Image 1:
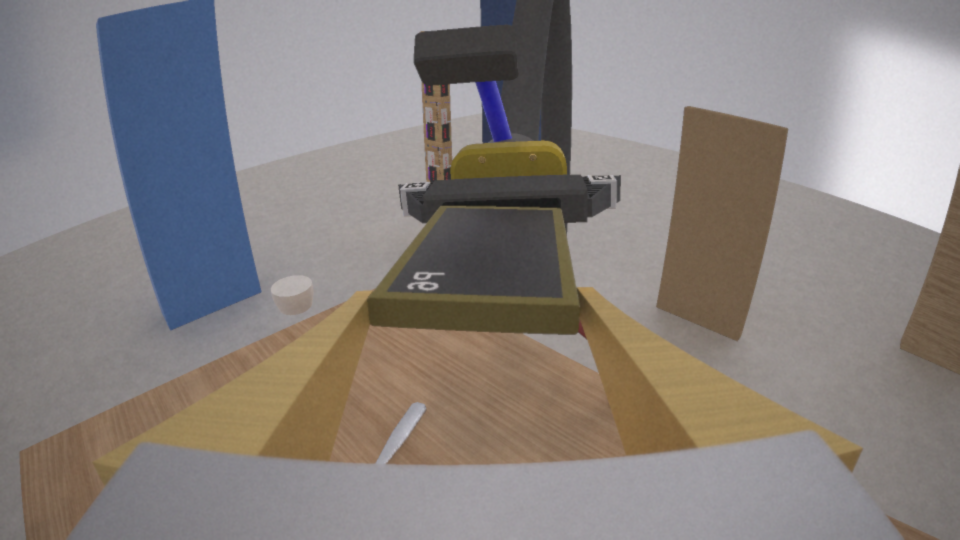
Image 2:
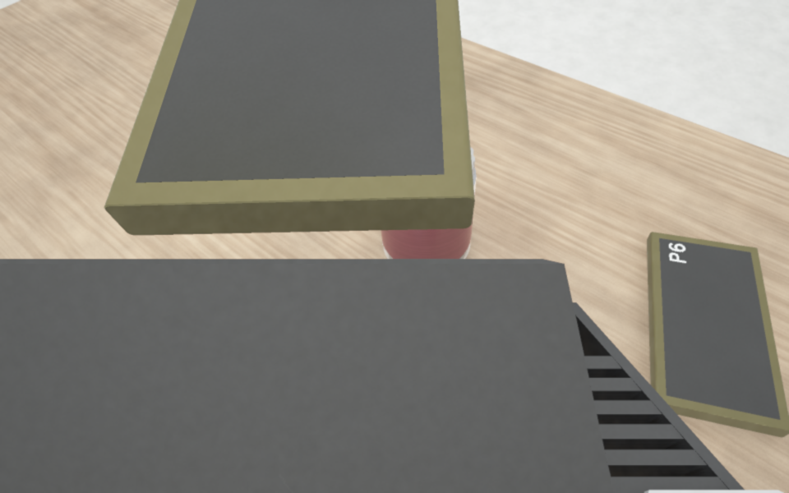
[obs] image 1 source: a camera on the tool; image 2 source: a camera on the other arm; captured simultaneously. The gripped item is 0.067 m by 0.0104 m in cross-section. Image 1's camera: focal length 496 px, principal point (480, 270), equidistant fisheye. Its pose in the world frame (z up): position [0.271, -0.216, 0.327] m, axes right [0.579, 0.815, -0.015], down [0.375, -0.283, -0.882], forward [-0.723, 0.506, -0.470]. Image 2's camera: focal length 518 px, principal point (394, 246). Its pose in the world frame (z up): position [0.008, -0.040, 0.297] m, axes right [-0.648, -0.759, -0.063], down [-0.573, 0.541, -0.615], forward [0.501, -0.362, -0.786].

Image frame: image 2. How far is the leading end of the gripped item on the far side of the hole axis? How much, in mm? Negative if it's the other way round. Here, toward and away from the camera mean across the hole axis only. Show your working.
Image 2: tip at (290, 217), hole at (282, 282)
Image 1: tip at (499, 216), hole at (501, 209)
Let g be the gap along the axis, d the offset away from image 2's camera, and s the offset to the right in image 2
s ≈ 0.0 mm
In image 2 it looks 11.9 mm out along the axis: 0.87 g - 0.49 d = 11.9
In image 1 it looks 3.7 mm out along the axis: 0.29 g + 0.85 d + 0.44 s = 3.7
Solving: g = 13.5 mm, d = -0.3 mm
=> -0.3

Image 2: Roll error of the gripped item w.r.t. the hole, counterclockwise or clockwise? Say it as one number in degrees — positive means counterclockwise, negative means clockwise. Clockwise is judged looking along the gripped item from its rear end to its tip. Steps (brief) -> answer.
Across its tip, its midline runs from (115, 221) to (473, 213)
Matched to the hole, that would run from (110, 216) to (472, 219)
So it's rolled about 3° clockwise
=> -3

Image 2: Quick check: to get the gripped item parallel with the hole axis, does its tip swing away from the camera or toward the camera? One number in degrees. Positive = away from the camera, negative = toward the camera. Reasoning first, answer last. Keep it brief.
Tip at (290, 217)
50 mm back along its center line: (315, 39)
If it were straight, that would be at (314, 50)
The difference has a component of 10.4 px toward the camera
At about 3.65 px/mm, that's 10.4 / 3.65 = 2.8 mm
Its rear end leans asin(2.8 / 50) = 3° that way, so its tip points away from the camera
=> -3
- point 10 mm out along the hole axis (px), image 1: (500, 214)
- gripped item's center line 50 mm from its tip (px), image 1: (492, 243)
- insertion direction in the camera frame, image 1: [0.09, -0.40, 0.91]
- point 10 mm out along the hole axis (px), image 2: (288, 234)
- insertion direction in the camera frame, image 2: [0.00, 0.83, -0.56]
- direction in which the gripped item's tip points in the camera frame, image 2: [-0.01, 0.86, -0.51]
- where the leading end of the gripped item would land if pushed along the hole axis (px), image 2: (282, 281)
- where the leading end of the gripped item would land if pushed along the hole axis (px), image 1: (501, 208)

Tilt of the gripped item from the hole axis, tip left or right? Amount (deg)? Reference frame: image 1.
right, 1°
